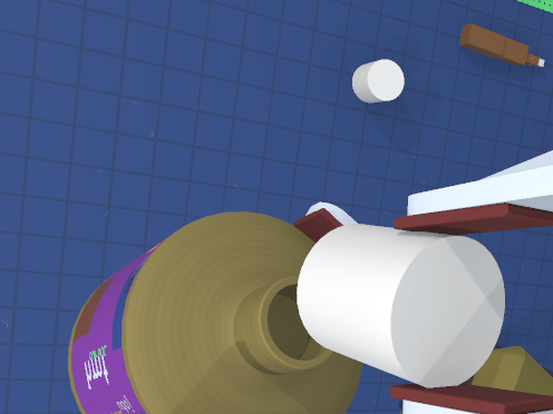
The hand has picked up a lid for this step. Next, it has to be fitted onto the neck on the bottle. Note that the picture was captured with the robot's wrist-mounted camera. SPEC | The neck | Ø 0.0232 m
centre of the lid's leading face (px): [353, 288]
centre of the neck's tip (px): [302, 321]
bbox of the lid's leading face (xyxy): [296, 223, 404, 352]
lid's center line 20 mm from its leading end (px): [411, 303]
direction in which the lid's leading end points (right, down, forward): [-0.66, -0.14, 0.74]
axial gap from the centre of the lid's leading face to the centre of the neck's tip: 23 mm
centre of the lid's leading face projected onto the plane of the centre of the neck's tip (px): [299, 307]

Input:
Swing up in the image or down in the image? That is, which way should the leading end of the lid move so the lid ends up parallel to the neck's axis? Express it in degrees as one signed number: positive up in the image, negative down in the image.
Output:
-19

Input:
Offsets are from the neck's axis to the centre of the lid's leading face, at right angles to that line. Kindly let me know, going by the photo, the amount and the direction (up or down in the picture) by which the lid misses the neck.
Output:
Up, 4 mm

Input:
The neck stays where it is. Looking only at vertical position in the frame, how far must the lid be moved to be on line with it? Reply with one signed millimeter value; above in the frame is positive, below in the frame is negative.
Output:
-4 mm

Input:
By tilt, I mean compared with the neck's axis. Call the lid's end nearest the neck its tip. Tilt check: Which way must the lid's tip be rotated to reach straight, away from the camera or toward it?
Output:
The tip must be rotated 6° toward the camera.

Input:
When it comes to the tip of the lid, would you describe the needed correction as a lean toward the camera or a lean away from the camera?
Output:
Toward
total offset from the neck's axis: 4 mm
